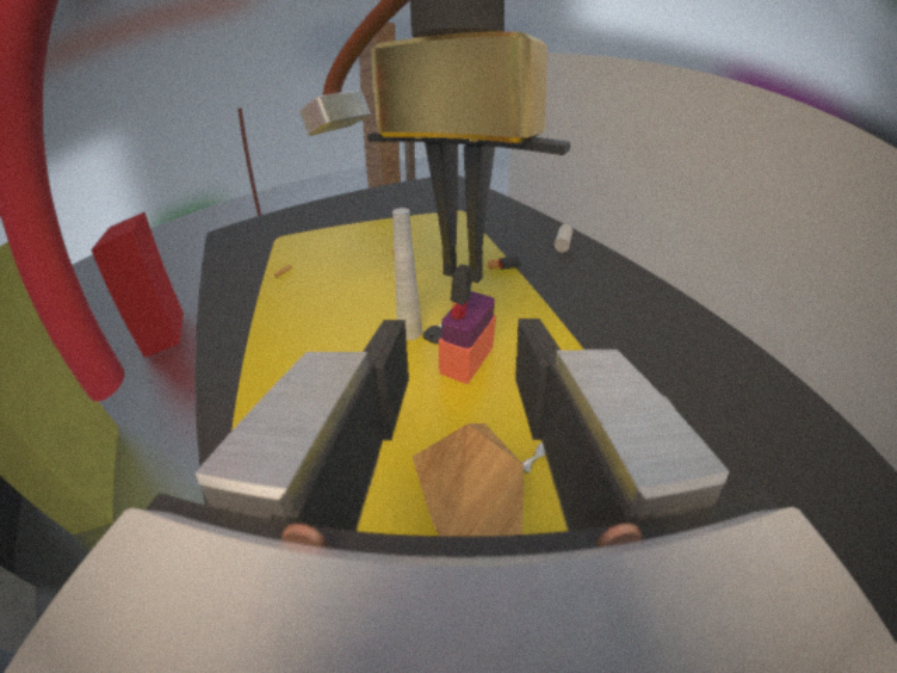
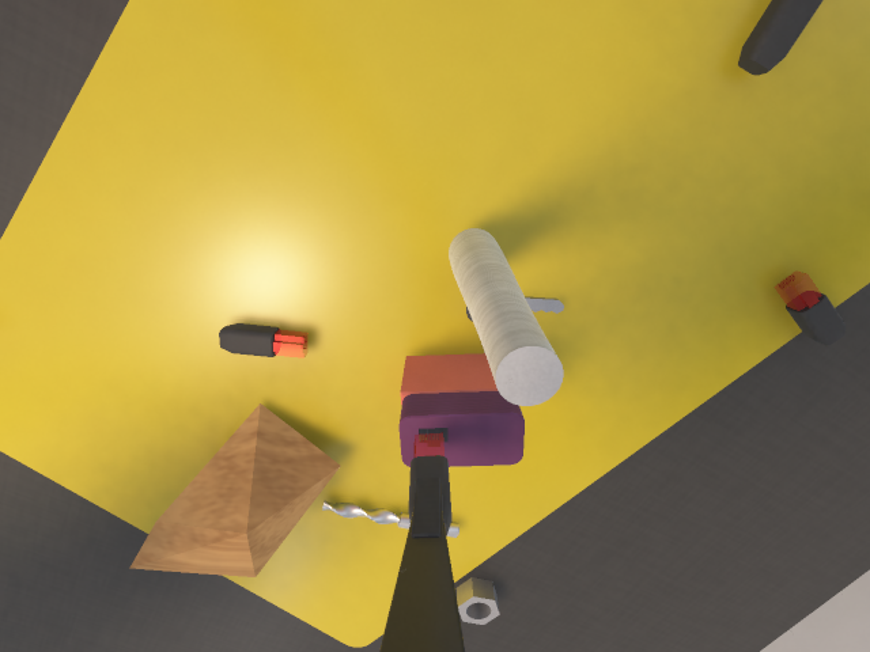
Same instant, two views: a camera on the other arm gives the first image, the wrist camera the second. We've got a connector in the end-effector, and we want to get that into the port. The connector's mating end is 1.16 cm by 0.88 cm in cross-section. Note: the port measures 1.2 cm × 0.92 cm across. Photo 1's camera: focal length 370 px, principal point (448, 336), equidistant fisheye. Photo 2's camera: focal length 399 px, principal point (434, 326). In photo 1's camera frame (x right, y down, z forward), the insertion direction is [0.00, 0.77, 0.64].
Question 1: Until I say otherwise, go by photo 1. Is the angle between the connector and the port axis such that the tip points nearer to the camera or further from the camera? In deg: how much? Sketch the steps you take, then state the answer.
If it were straight, the connector would be seen about 54° from end-on
It's seen about 53° from end-on
Its back end leans 54 - 53 = 1° nearer to the camera, so its tip points further from the camera
=> further, 1°
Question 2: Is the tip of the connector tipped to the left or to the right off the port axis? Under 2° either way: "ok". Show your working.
Tip at (458, 315)
30 mm back along its center line: (462, 281)
If it were straight, that would be at (458, 281)
The difference has a component of 3.2 px to the right
At about 1.4 px/mm, that's 3.2 / 1.4 = 2.3 mm
Its back end leans asin(2.3 / 30) = 4° that way, so its tip points to the left
=> left
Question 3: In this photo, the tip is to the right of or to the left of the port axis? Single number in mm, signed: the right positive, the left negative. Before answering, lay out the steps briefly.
Tip at (458, 315), port at (458, 315)
Gap along the axis ≈ 1.8 mm
Pushed straight in, it lands at (458, 316)
Its miss has a component of 0.2 px to the left
Scale that way ≈ 1.3 px/mm
Offset = 0.2 / 1.3 = 0.2 mm
=> -0.2
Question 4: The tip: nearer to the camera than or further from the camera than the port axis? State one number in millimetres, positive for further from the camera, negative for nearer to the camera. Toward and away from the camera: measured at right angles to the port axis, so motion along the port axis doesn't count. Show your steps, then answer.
Photo 1: tip at (458, 315), port at (458, 315)
Photo 2: tip at (429, 439), port at (433, 435)
Let g be the gap along the axis, d the offset away from photo 1's camera, and s the offset to the right in photo 1
s ≈ -0.1 mm
In photo 1 it looks 0.4 mm out along the axis: 0.8 g + 0.59 d = 0.4
In photo 2 it looks -1.6 mm across the axis (right is positive): 0.87 d + 0.49 s = -1.6
Solving: g = 1.8 mm, d = -1.8 mm
=> -1.8
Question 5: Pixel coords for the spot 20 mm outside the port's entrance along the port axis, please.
(458, 293)
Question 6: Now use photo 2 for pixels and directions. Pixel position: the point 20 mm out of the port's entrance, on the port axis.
(433, 469)
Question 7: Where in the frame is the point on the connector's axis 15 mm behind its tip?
(429, 467)
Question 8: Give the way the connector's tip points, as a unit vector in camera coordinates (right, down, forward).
[-0.02, -0.43, 0.90]
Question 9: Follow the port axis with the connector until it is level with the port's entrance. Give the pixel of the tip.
(429, 436)
